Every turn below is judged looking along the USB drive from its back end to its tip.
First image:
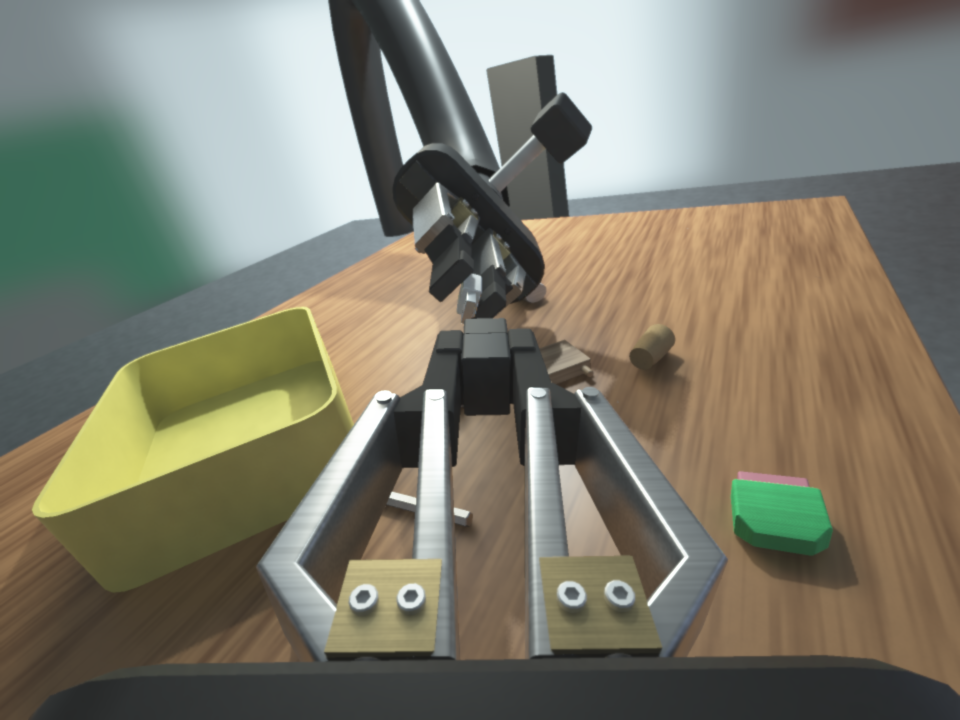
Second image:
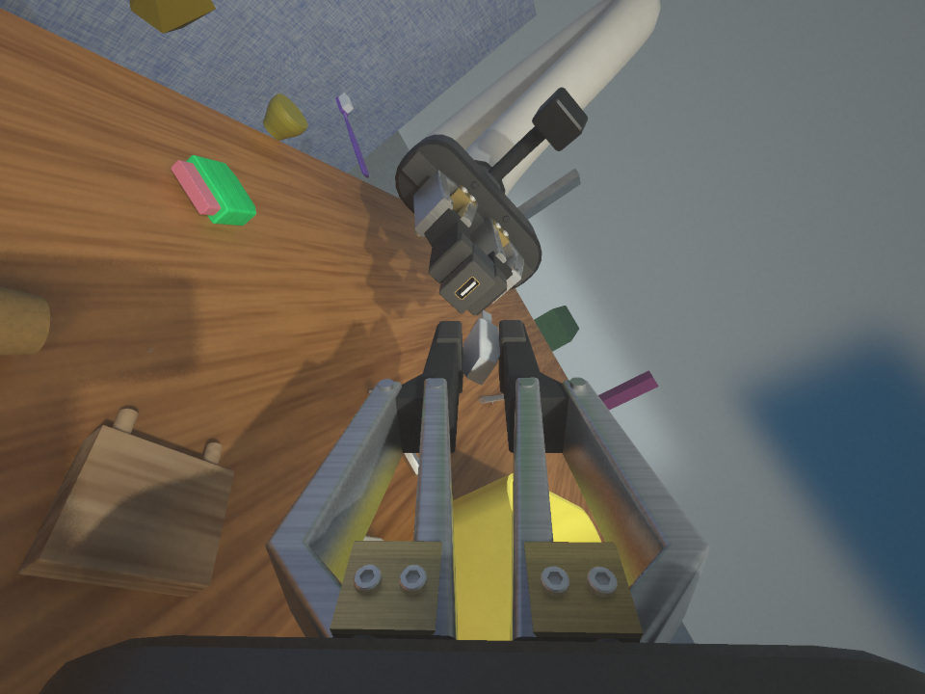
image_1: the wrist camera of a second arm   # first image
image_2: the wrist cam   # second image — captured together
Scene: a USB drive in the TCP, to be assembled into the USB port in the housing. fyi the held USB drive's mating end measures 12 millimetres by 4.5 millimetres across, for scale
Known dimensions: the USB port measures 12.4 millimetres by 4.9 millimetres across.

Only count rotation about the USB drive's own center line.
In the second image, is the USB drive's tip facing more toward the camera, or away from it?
away
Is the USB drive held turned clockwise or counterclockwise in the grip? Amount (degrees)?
30° clockwise
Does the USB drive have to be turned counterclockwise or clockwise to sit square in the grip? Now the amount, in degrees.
30° counterclockwise
